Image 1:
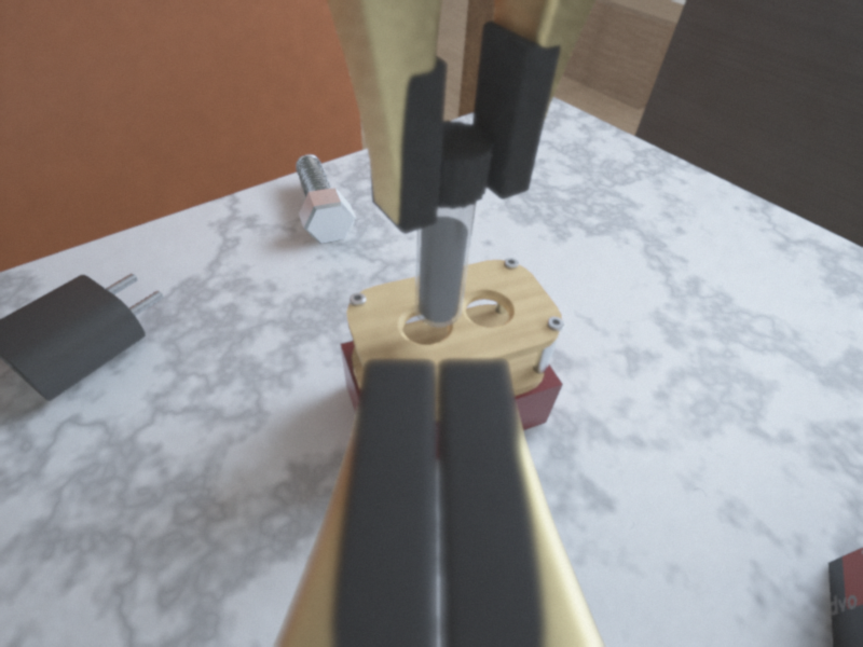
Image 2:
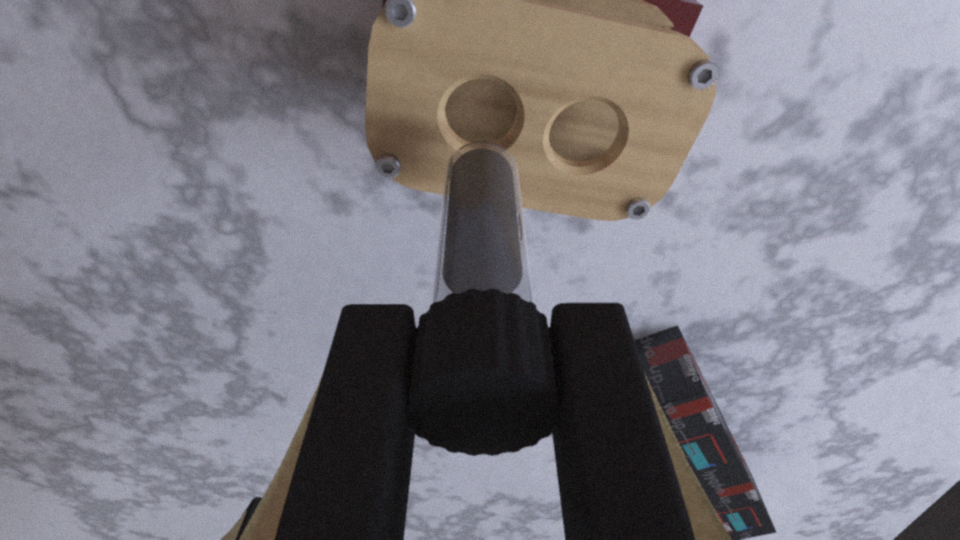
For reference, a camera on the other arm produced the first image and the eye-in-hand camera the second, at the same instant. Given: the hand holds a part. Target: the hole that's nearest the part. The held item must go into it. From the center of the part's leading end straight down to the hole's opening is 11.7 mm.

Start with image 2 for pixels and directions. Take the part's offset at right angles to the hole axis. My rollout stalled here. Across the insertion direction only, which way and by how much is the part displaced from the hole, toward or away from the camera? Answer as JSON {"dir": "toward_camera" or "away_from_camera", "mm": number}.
{"dir": "away_from_camera", "mm": 6.0}

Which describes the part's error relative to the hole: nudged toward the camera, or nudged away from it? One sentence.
It's nudged away from the camera.

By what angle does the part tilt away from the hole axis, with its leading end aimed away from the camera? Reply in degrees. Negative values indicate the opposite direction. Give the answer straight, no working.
0
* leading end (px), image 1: (437, 311)
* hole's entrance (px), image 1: (425, 324)
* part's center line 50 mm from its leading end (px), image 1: (450, 159)
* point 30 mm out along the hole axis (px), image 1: (429, 253)
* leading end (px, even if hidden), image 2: (481, 172)
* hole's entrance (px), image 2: (481, 118)
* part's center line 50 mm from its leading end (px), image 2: (483, 382)
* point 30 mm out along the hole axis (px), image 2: (481, 196)
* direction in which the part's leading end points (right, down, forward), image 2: [0.00, -0.66, 0.75]
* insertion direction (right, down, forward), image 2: [0.00, -0.66, 0.75]
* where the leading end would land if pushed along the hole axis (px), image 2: (481, 144)
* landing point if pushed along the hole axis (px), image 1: (435, 336)
